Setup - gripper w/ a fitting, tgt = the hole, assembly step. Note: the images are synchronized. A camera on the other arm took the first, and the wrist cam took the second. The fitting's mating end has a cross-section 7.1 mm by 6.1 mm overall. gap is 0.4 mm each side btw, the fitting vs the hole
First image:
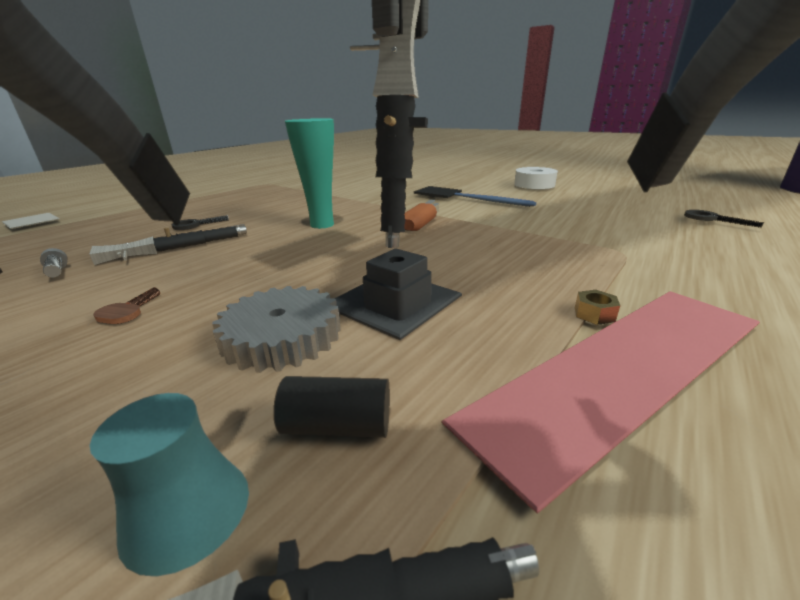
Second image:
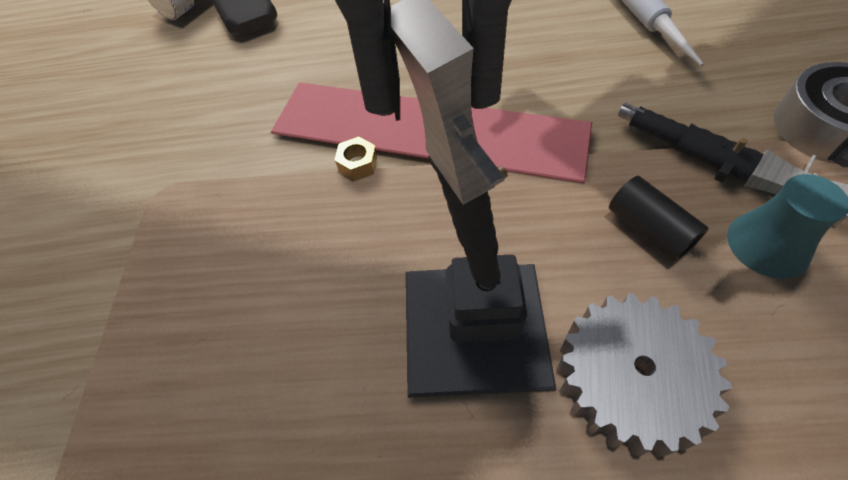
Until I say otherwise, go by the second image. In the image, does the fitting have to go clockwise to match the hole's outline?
Yes.

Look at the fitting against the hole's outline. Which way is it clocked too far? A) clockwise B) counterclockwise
B

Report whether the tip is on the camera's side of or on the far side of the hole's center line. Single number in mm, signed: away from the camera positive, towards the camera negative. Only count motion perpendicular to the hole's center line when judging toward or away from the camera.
-2.5

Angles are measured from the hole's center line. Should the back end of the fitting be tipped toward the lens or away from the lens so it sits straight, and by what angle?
Away from the lens, 5°

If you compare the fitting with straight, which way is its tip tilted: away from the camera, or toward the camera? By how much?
Away from the camera, 5 degrees

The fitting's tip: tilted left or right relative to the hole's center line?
right

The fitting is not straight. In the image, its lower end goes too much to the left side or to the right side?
right
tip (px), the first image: (392, 246)
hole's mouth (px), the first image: (396, 259)
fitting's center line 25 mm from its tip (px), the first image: (393, 187)
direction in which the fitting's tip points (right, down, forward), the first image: [-0.03, 0.94, 0.34]
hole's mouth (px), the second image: (486, 281)
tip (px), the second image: (487, 280)
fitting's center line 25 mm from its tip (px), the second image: (478, 243)
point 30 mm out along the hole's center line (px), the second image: (491, 230)
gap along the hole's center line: 5.5 mm
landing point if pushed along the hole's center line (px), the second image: (486, 288)
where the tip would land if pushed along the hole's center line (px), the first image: (392, 257)

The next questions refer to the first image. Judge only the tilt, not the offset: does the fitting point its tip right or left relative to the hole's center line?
left

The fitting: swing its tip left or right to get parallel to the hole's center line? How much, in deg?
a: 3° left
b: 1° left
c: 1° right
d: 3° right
d
